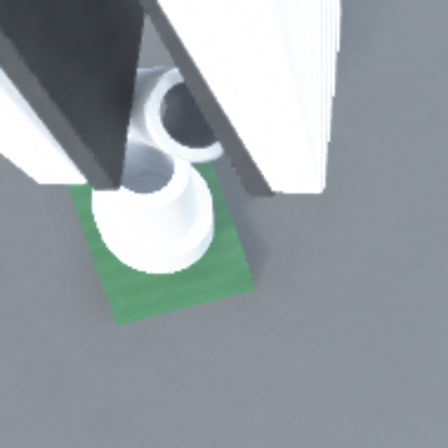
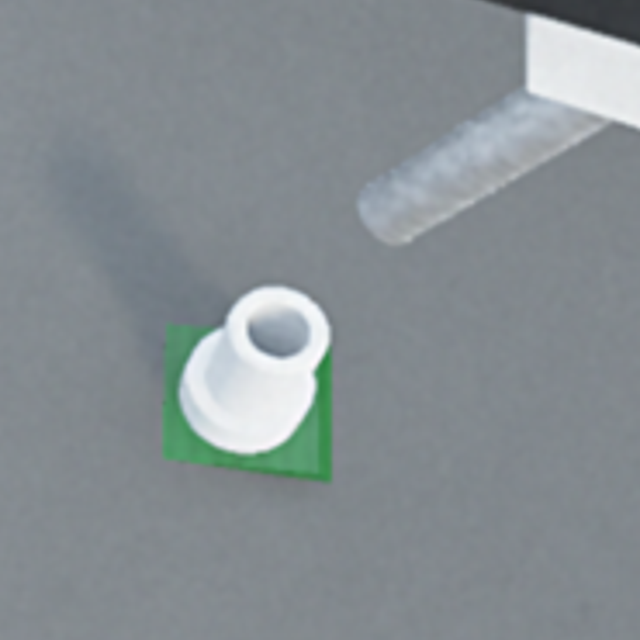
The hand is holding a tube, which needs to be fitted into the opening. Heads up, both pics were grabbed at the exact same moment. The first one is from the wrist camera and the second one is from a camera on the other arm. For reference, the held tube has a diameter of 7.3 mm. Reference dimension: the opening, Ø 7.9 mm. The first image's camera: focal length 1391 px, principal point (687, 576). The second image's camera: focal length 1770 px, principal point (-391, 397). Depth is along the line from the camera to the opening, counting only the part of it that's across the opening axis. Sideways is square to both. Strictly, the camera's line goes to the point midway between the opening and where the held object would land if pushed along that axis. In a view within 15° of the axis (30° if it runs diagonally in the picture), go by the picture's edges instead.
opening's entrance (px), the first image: (142, 163)
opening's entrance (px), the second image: (278, 329)
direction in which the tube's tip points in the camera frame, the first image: [-0.42, -0.31, 0.85]
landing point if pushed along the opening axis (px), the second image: (318, 324)
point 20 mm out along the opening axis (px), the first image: (124, 95)
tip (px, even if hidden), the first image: (140, 103)
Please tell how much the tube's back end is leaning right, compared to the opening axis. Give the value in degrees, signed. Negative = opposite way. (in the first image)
4
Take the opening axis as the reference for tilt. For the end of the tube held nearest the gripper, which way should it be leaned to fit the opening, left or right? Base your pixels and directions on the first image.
left
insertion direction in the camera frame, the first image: [-0.27, 0.10, 0.96]
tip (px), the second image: (385, 213)
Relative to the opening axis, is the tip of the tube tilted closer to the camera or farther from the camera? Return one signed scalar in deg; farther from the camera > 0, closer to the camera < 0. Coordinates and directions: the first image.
25
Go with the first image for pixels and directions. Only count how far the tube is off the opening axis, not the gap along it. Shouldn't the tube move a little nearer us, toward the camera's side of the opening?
No
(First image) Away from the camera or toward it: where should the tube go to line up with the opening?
Away from it
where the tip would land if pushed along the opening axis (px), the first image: (162, 195)
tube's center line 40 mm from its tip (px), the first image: (183, 112)
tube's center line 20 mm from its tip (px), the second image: (533, 124)
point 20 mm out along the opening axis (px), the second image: (322, 252)
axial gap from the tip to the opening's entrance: 28 mm
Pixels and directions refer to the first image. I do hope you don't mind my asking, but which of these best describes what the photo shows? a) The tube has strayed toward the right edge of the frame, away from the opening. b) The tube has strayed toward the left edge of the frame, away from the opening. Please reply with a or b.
a
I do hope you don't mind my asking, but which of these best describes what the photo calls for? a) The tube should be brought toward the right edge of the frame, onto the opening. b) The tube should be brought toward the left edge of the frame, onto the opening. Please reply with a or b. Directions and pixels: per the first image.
b
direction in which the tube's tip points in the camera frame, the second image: [-0.34, 0.35, 0.87]
